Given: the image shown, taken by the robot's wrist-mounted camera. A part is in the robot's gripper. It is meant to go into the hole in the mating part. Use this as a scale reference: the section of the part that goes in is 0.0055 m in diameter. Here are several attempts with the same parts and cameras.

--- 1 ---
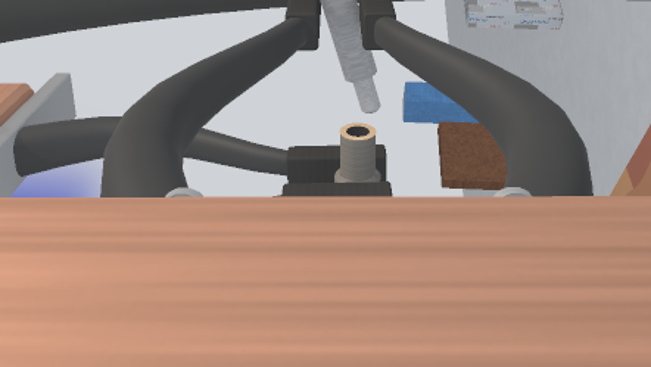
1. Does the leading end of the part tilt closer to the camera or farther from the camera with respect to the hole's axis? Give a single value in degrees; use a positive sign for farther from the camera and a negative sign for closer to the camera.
+2
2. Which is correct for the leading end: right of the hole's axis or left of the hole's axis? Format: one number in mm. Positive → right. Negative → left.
+4
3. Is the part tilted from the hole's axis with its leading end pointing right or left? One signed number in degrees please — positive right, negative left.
+16
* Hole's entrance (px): [357, 131]
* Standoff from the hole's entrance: 3 mm

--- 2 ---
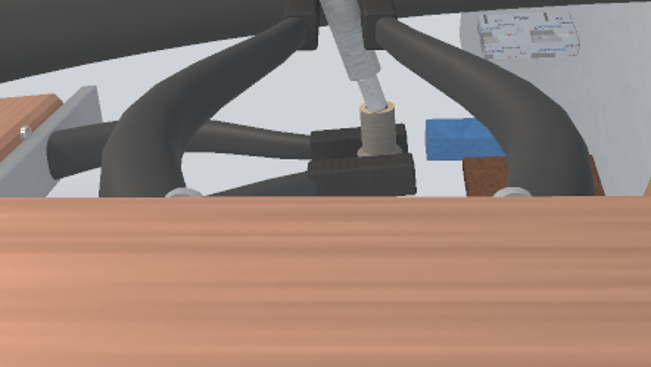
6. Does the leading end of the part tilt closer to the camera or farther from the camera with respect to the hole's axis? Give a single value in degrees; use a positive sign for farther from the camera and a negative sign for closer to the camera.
+2
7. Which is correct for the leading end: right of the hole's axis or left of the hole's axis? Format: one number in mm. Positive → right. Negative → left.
0
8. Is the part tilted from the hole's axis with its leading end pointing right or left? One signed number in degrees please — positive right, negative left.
+16
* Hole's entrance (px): [376, 106]
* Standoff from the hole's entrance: 1 mm

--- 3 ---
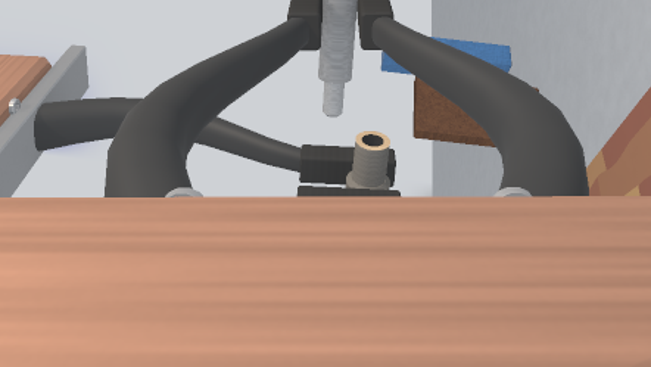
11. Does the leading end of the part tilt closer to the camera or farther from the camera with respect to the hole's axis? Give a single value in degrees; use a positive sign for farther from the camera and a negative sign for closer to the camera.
-4
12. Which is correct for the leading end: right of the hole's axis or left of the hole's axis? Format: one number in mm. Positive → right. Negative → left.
-12
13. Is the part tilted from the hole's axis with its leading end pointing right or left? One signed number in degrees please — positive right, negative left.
+1
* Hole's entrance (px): [372, 140]
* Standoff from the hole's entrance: 7 mm

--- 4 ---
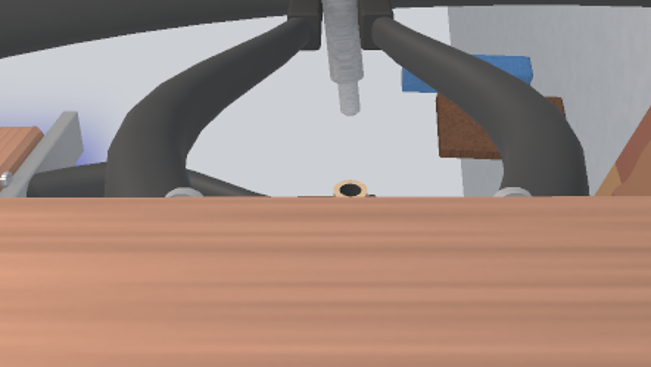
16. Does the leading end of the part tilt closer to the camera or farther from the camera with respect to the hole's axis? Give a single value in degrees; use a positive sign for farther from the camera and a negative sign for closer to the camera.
0
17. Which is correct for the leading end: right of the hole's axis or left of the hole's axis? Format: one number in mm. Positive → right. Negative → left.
0
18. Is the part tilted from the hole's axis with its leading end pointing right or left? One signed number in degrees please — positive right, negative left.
+5
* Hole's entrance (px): [350, 190]
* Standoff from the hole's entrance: 24 mm

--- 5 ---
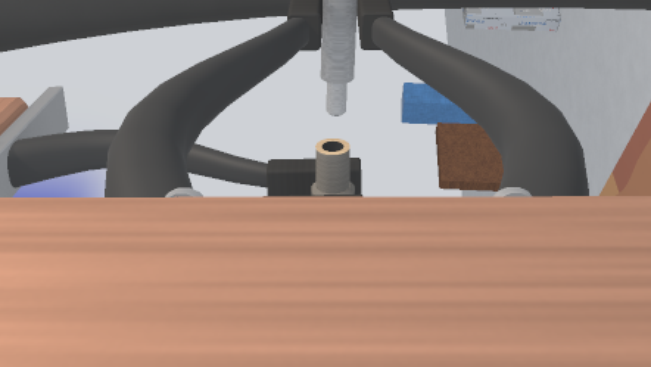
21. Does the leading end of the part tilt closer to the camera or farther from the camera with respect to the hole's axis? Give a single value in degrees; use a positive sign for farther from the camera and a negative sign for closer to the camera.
+3
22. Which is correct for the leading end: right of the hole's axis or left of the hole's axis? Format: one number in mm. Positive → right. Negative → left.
+1
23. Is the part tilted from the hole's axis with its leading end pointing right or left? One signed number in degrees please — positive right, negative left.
-2
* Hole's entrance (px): [332, 146]
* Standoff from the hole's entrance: 11 mm

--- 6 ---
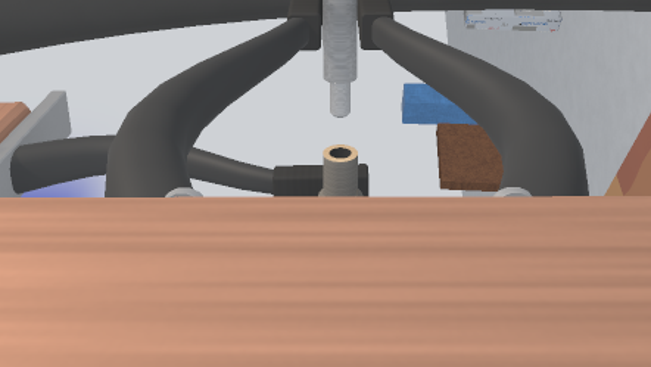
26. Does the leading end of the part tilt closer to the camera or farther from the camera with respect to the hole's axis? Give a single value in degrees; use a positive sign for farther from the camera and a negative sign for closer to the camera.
0
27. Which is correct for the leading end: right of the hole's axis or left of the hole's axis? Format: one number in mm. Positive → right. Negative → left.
0
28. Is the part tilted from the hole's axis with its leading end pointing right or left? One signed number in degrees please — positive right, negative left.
0
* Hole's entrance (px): [340, 153]
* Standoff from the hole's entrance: 12 mm

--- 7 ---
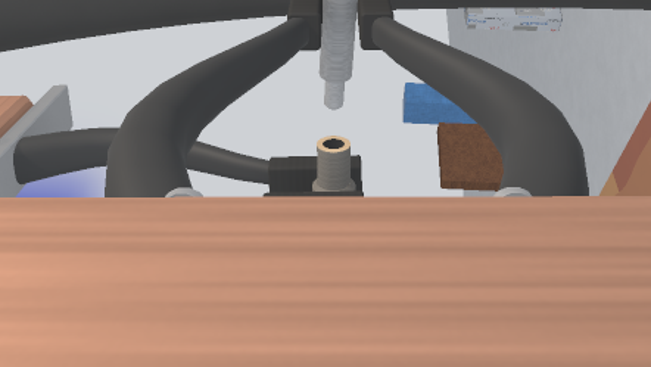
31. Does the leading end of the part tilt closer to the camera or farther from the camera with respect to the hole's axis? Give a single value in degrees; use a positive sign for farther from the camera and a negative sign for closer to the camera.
+13
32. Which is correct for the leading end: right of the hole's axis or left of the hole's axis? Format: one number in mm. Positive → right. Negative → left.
0
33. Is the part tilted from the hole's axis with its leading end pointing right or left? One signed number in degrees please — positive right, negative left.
-3
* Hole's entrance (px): [333, 143]
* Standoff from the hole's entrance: 11 mm

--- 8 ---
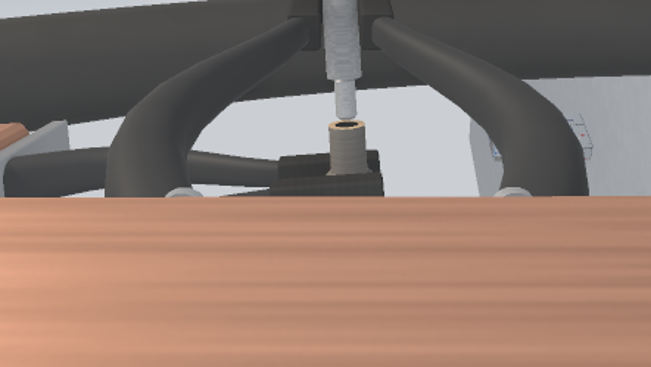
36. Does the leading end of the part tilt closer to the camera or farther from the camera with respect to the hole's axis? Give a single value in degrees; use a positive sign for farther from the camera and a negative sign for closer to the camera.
0
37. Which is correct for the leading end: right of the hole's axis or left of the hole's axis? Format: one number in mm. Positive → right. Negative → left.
0
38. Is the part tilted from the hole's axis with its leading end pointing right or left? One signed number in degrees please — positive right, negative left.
0
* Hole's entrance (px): [346, 124]
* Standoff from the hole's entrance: 2 mm
